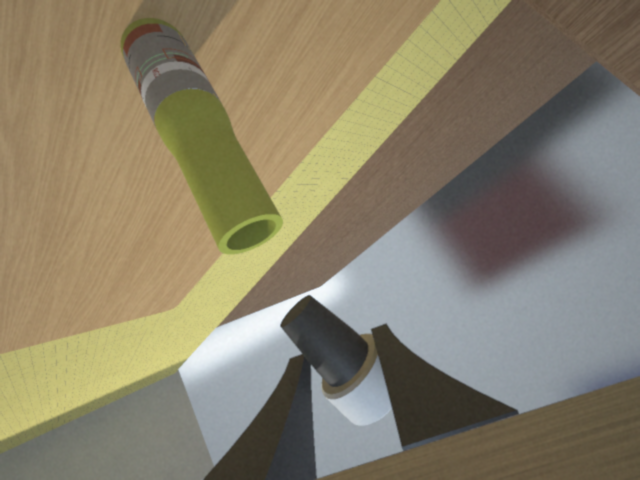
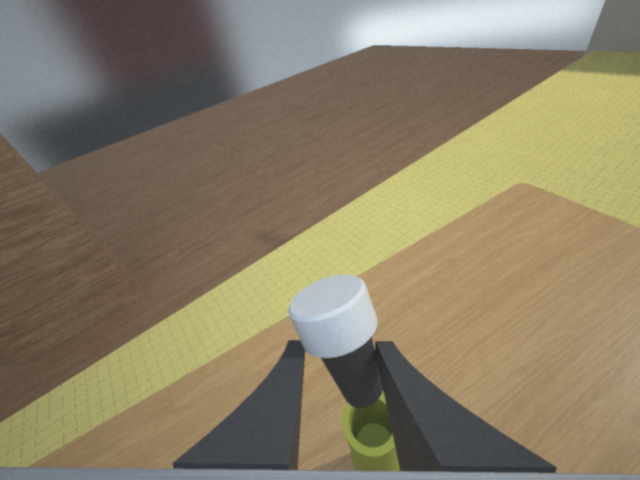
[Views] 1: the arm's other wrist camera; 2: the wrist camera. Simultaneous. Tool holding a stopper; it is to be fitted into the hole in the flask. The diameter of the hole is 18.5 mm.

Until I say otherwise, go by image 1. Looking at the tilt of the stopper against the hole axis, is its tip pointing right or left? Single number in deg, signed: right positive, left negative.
-17

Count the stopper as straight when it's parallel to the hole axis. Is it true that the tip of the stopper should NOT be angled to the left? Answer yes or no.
yes

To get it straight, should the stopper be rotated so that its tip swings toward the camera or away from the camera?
Away from the camera

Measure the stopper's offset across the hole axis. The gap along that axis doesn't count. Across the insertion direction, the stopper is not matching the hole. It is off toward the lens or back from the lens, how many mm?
Back from the lens, 1 mm.

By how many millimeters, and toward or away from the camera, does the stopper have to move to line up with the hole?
1 mm toward the camera.
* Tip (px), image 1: x=295, y=310
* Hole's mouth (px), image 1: x=252, y=235
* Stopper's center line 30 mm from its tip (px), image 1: x=357, y=371
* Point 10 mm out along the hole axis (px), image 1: x=264, y=259
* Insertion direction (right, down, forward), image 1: [-0.49, -0.82, 0.29]
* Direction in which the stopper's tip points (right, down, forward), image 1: [-0.68, -0.72, -0.13]
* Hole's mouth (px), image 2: x=370, y=420
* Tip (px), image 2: x=363, y=390
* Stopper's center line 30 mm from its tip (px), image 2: x=335, y=319
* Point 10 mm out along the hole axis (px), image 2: x=369, y=412
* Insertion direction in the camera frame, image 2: [0.17, 0.72, 0.67]
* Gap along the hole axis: 30 mm
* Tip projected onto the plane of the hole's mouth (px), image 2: x=368, y=417
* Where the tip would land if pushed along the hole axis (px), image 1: x=255, y=234

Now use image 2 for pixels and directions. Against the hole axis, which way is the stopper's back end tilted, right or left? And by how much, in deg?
Left, 9 degrees
